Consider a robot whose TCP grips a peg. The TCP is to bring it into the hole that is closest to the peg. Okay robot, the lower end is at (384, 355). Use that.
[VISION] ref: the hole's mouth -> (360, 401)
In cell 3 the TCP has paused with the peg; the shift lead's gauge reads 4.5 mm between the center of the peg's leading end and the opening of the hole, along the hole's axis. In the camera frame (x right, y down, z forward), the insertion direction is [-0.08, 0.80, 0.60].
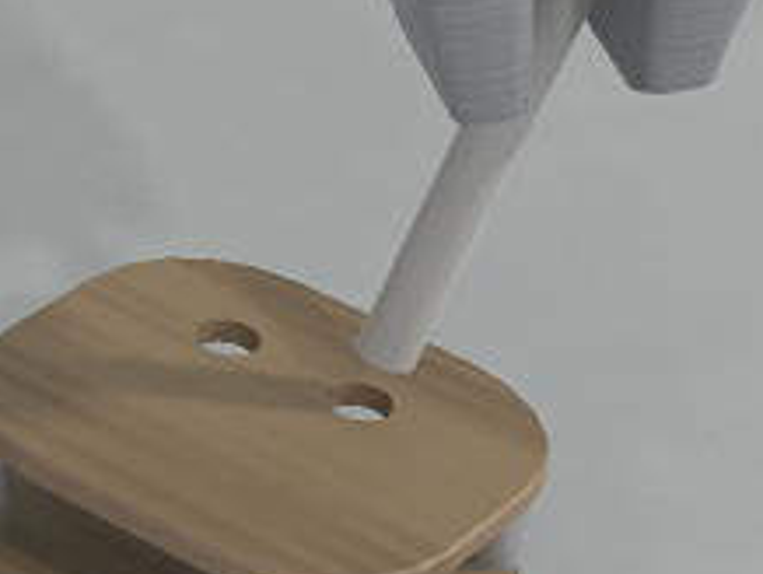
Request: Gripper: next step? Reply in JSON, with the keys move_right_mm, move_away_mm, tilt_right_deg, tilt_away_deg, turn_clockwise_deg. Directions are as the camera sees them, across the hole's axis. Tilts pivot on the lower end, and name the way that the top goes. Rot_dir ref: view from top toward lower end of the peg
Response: {"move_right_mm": -1.2, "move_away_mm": -0.5, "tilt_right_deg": -13, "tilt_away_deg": -6, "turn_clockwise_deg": 0}
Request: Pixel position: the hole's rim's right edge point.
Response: (394, 407)
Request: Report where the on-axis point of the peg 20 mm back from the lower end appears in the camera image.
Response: (483, 149)
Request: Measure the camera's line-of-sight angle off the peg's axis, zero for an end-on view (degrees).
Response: 65.1
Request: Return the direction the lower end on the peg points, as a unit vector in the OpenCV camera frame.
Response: [-0.32, 0.79, 0.53]
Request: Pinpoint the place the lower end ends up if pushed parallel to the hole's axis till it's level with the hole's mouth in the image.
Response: (375, 400)
